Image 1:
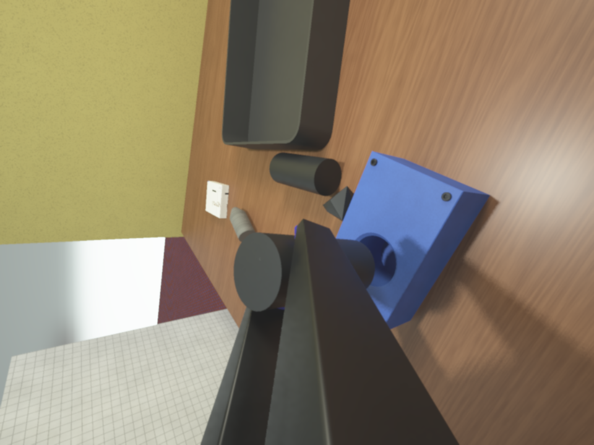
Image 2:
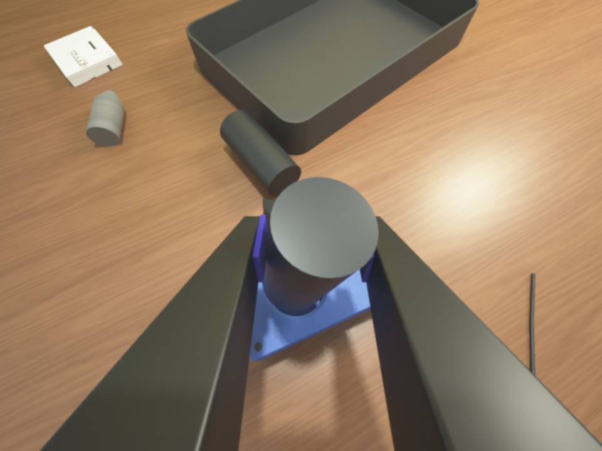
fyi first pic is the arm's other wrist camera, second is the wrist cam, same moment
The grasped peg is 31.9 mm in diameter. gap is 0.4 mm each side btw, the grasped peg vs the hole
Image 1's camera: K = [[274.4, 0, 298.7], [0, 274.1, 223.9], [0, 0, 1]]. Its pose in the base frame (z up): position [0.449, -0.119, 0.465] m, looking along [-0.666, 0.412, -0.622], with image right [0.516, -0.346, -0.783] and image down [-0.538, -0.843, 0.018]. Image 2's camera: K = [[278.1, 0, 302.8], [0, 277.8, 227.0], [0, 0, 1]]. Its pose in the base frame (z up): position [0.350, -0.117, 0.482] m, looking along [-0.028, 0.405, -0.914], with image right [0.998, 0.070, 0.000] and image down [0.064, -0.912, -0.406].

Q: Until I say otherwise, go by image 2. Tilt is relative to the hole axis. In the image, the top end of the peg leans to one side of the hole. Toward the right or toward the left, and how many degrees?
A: Toward the right, 10°
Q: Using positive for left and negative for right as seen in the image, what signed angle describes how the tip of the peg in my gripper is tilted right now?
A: 10°
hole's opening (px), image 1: (371, 261)
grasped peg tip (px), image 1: (350, 266)
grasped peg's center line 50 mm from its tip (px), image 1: (290, 269)
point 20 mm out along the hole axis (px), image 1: (350, 264)
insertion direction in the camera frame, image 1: [0.78, -0.02, 0.62]
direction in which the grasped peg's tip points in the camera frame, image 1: [0.69, 0.08, 0.72]
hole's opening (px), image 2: (296, 286)
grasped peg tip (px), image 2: (293, 280)
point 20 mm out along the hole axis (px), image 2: (295, 278)
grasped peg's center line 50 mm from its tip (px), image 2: (312, 247)
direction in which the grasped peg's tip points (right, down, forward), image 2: [-0.17, 0.40, 0.90]
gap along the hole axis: 19.3 mm
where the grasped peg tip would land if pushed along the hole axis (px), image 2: (294, 287)
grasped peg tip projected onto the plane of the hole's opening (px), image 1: (370, 263)
